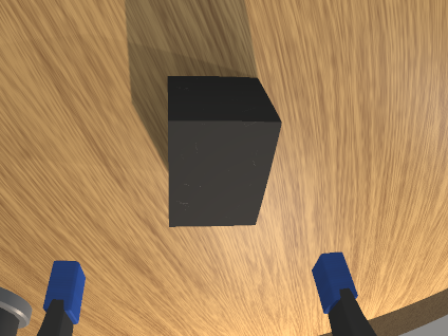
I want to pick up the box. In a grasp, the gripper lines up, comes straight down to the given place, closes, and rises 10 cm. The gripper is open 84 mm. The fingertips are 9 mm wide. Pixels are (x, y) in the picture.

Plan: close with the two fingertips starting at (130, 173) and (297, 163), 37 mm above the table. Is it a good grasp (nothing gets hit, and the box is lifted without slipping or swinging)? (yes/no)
yes
